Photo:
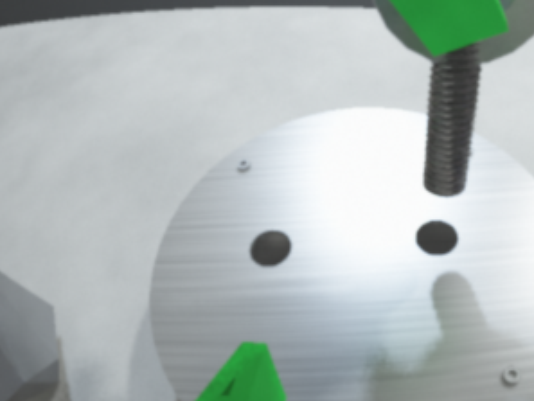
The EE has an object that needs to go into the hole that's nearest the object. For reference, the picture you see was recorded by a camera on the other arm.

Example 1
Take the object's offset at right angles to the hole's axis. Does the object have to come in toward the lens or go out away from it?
in
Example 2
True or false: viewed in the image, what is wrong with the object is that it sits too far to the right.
True
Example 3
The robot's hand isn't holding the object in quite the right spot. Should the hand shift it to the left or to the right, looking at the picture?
It should shift it to the left.
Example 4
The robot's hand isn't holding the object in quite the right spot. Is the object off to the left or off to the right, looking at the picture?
It's off to the right.
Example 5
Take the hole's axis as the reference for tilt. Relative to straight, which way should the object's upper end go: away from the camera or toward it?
Its upper end should go toward the camera.
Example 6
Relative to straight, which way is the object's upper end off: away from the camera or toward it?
Its upper end is off away from the camera.
